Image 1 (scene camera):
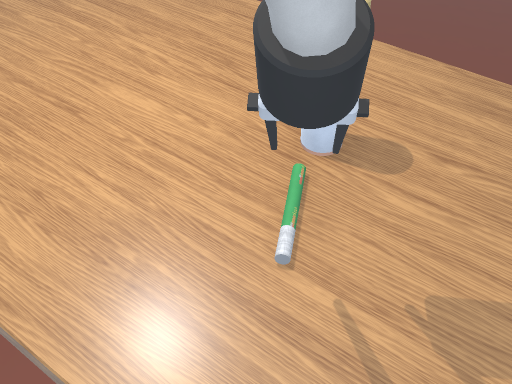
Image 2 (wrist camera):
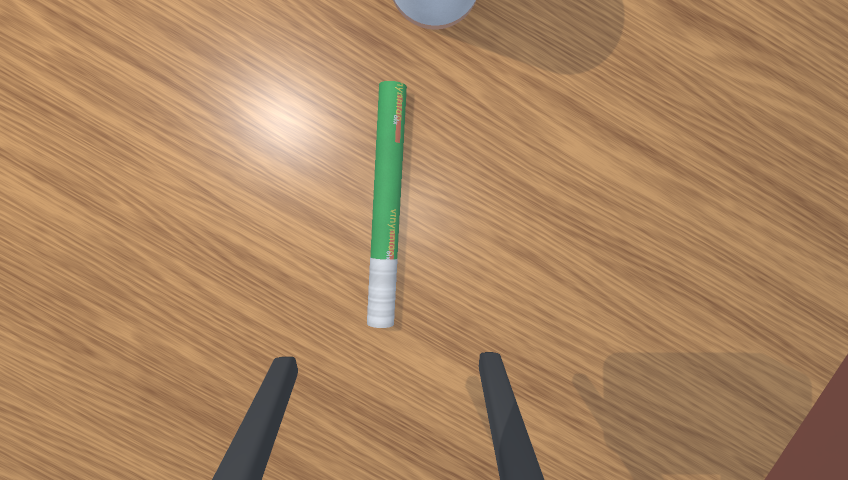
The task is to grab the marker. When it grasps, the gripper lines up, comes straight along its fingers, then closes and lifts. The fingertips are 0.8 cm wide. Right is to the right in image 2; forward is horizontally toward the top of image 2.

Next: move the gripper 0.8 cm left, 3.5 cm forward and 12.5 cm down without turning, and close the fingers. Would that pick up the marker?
Yes.

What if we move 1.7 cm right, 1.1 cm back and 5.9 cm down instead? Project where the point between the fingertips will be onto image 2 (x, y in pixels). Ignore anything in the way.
(440, 334)

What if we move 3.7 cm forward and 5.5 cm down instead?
(398, 222)

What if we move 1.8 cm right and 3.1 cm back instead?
(454, 472)
